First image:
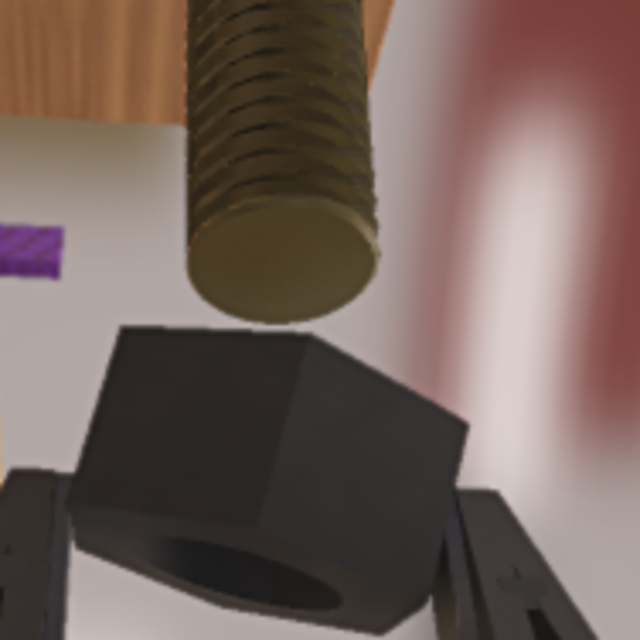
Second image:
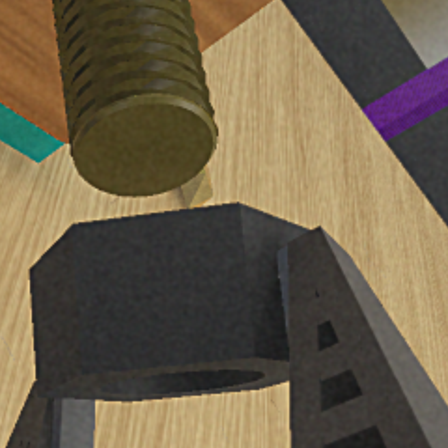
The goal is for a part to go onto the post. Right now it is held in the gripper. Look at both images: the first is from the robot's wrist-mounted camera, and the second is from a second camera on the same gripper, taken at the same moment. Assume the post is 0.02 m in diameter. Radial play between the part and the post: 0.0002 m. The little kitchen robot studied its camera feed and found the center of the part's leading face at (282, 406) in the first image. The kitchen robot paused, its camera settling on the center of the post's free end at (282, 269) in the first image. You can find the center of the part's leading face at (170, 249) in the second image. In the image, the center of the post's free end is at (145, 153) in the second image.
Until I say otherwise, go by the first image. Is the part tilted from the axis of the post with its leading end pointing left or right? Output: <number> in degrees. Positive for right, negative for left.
+16

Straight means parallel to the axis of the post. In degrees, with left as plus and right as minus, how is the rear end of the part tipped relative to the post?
+16°

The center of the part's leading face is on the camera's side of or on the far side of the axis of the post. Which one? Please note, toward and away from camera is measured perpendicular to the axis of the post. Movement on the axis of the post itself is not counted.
far side

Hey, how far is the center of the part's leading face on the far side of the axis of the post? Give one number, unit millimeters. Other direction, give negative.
+1.9

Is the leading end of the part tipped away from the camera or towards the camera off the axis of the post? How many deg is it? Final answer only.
towards, 11°
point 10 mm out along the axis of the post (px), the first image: (284, 354)
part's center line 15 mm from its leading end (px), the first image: (241, 554)
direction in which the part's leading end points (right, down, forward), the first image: [0.27, -0.94, 0.20]
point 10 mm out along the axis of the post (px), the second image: (155, 214)
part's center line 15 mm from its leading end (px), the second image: (180, 367)
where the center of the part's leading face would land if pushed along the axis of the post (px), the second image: (154, 160)
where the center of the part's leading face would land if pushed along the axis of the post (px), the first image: (278, 282)
